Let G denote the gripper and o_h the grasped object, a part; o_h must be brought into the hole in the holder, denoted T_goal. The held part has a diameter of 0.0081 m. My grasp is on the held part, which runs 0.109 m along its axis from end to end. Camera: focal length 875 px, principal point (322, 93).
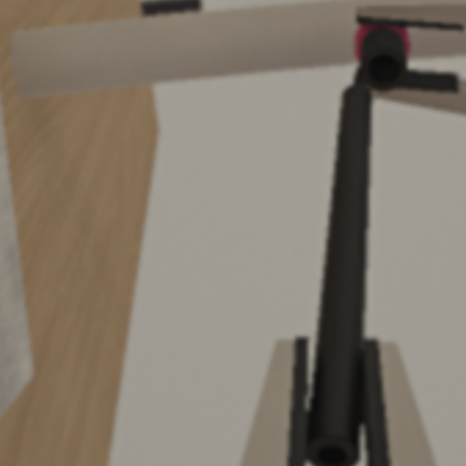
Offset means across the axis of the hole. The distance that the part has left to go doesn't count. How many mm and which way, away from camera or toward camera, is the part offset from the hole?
3 mm away from the camera.
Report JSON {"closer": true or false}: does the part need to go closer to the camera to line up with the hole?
{"closer": true}
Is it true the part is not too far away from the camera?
No
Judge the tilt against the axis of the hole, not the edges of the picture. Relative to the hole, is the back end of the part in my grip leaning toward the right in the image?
No
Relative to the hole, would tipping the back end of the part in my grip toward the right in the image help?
Yes
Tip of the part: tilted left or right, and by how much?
Right by 2.1°
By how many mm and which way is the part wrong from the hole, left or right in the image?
7 mm left
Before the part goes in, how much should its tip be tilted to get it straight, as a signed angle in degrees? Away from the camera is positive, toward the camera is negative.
+4.2°
